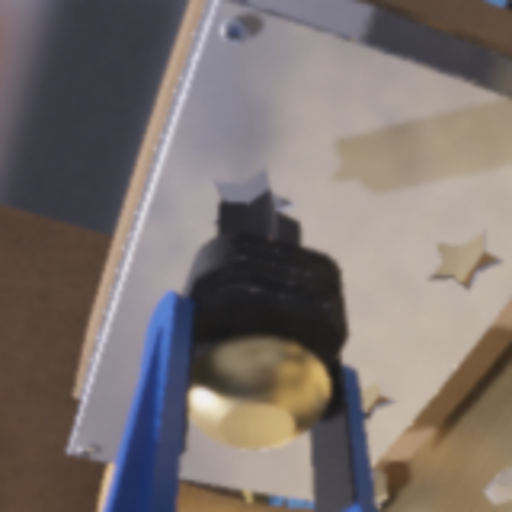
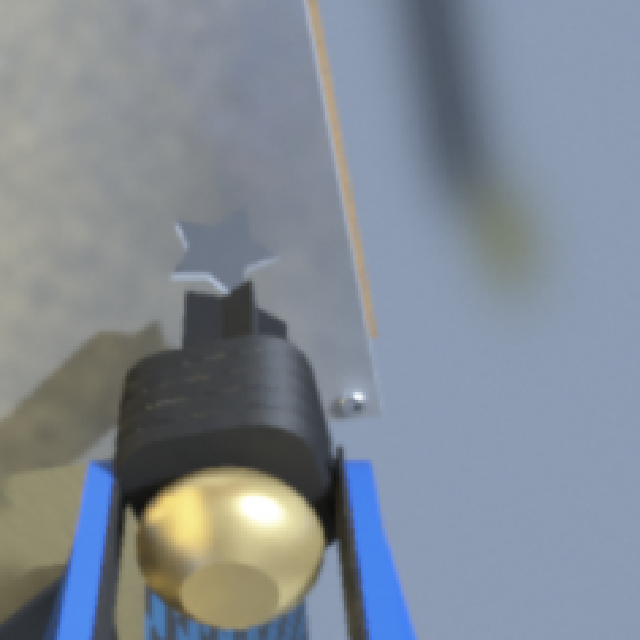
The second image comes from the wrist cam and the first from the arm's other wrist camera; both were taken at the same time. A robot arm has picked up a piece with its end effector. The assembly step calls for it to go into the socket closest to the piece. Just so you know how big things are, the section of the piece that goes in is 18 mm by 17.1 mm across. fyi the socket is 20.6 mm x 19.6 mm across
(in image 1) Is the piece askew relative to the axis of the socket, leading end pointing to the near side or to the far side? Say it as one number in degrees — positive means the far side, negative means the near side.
0

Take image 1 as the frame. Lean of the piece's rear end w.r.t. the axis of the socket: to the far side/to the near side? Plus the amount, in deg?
0°

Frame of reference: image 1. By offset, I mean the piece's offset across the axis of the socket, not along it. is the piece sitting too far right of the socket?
yes

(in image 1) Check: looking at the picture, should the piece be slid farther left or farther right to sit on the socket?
Farther left

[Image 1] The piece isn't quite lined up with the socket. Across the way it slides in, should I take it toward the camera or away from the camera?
away

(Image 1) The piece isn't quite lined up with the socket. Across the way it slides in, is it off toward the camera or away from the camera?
toward
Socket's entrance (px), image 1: (250, 204)
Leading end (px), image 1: (255, 220)
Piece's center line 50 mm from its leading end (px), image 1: (255, 417)
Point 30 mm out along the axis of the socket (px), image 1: (249, 298)
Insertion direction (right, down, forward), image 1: [0.00, -0.57, 0.82]
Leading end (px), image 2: (230, 318)
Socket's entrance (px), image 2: (221, 253)
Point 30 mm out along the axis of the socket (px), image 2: (219, 372)
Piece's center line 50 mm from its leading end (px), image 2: (230, 580)
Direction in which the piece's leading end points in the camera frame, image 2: [0.00, -0.57, 0.82]
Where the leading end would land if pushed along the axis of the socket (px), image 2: (230, 276)
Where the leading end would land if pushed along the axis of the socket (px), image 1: (255, 186)
